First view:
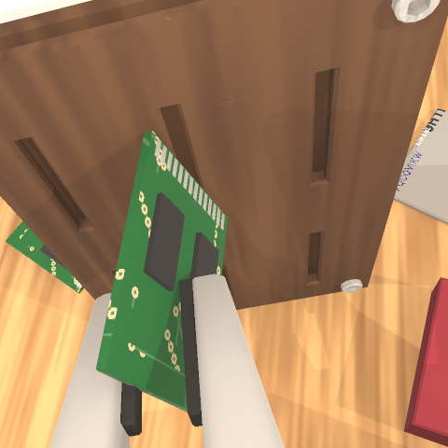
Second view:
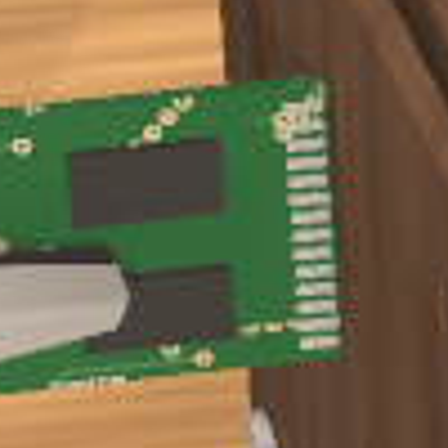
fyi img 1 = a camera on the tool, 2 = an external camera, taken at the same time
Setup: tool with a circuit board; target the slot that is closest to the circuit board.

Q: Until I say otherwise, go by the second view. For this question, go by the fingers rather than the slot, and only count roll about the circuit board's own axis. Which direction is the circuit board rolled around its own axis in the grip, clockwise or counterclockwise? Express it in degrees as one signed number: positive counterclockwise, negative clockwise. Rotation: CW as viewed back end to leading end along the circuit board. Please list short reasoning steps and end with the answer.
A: Across its leading end, its midline runs from (324, 78) to (342, 352)
Square in the fingers, that would run from (330, 111) to (336, 318)
So it's rolled about 18° counterclockwise
Answer: +18

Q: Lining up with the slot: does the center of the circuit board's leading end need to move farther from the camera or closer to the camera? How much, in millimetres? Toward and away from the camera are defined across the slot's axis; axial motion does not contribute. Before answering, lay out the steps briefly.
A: The second view: leading end at (333, 217), slot at (348, 193)
The first view: leading end at (190, 178), slot at (186, 164)
Let g be the gap along the axis, d the offset away from the second view's camera, and s the offset downward in the second view
s ≈ 1.7 mm
In the second view it looks 2.0 mm out along the axis: 0.98 g + 0.2 d = 2.0
In the first view it looks 0.4 mm across the axis (right is positive): -0.53 d + 0.85 s = 0.4
Solving: g = 1.6 mm, d = 2.0 mm
Answer: 2.0 mm closer

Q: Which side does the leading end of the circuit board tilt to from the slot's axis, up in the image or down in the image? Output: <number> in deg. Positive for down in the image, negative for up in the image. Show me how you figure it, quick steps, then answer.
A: Leading end at (333, 217)
20 mm back along its center line: (118, 240)
If it were straight, that would be at (130, 282)
The difference has a component of 44.1 px up in the image
At about 10.85 px/mm, that's 44.1 / 10.85 = 4.1 mm
Its back end leans asin(4.1 / 20) = 12° that way, so its leading end points down in the image
Answer: +12

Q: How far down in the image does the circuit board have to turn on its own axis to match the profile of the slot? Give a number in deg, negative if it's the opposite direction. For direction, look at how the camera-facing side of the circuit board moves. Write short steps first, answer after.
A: Across its leading end, its midline runs from (324, 78) to (342, 352)
Matched to the slot, that would run from (330, 111) to (336, 318)
So it's rolled about 18° up in the image
Answer: +18

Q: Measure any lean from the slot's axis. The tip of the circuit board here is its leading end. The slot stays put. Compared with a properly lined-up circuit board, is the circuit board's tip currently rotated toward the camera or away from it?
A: The tip is rotated 8° toward the camera.
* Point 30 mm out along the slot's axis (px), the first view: (208, 316)
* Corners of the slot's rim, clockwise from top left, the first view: (159, 110), (177, 106), (206, 206), (192, 208)
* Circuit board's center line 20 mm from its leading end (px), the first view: (176, 275)
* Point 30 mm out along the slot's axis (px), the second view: (41, 292)
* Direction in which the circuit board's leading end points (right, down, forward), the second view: [0.99, -0.10, 0.13]
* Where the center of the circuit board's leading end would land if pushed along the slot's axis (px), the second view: (350, 212)
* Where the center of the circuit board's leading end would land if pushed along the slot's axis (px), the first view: (189, 171)
